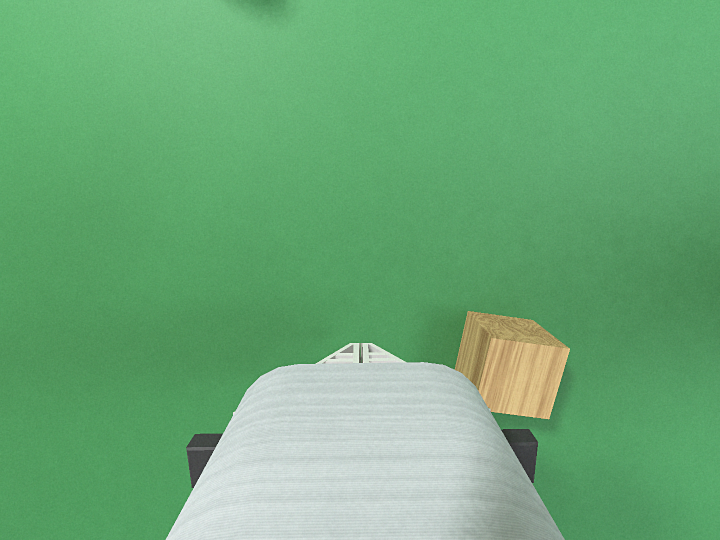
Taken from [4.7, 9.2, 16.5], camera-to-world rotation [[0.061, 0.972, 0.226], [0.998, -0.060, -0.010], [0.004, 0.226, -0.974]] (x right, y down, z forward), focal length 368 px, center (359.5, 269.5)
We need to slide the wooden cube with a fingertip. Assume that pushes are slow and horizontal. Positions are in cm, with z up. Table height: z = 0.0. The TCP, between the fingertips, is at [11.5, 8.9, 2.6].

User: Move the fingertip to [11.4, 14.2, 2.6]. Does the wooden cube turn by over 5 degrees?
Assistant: Yes.

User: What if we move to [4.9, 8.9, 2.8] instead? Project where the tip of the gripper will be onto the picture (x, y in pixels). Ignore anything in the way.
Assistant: [350, 190]
